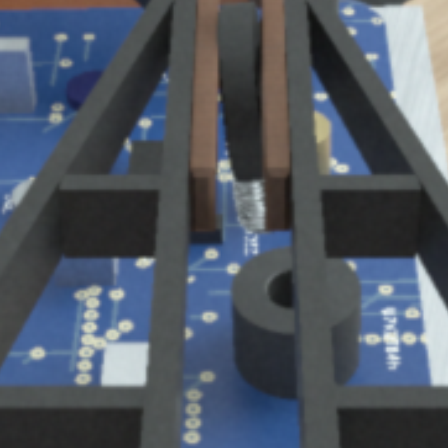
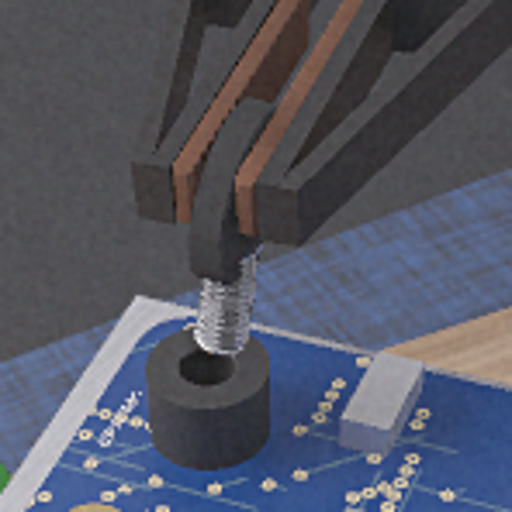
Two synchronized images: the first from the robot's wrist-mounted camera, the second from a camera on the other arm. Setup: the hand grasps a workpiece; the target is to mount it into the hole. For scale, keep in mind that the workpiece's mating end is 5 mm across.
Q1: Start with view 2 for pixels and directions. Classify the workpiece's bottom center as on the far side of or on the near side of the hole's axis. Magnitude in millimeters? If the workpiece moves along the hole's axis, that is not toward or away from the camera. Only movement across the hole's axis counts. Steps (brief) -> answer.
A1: View 2: bottom at [221, 340], hole at [207, 366]
View 1: bottom at [264, 216], hole at [295, 288]
Let g be the gap along the axis, d the offset away from view 2's camera, and s the offset to the right in view 2
s ≈ 1.4 mm
In view 2 it looks 2.3 mm out along the axis: 0.75 g + 0.66 d = 2.3
In view 1 it looks 6.7 mm out along the axis: 0.75 g - 0.61 d - 0.28 s = 6.7
Solving: g = 6.4 mm, d = -3.8 mm
Final answer: near side, 3.8 mm

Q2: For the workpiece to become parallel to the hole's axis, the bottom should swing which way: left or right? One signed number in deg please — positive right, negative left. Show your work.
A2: Bottom at [221, 340]
20 mm back along its center line: [246, 148]
If it were straight, that would be at [216, 158]
The difference has a component of 30.2 px right
At about 11.84 px/mm, that's 30.2 / 11.84 = 2.6 mm
Its top leans asin(2.6 / 20) = 7° that way, so its bottom points left
Final answer: 7

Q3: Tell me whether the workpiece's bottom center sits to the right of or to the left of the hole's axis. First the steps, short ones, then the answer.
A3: Bottom at [221, 340], hole at [207, 366]
Gap along the axis ≈ 6.4 mm
Pushed straight in, it lands at [222, 391]
Its miss has a component of 14.1 px right
Scale that way ≈ 10.33 px/mm
Offset = 14.1 / 10.33 = 1.4 mm
Final answer: right

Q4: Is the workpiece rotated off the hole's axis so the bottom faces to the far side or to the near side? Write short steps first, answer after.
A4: If it were straight, the workpiece would be seen about 49° from end-on
It's seen about 54° from end-on
Its top leans 54 - 49 = 5° to the far side, so its bottom points to the near side
Final answer: near side
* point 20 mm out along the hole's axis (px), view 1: [292, 116]
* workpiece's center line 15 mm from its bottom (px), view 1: [245, 98]
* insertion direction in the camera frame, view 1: [0.03, 0.85, 0.53]
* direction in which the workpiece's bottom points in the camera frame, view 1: [0.12, 0.77, 0.62]
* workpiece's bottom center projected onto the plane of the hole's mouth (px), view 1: [265, 268]

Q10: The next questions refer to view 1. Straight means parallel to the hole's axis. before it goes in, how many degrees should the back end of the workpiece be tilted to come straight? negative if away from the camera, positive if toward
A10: -7°

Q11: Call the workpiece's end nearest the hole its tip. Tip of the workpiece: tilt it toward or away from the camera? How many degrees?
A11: Toward, 7°

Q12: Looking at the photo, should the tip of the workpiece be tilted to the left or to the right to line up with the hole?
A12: To the left.

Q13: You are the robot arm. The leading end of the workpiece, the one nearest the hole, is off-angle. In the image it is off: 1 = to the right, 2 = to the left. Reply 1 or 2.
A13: 1
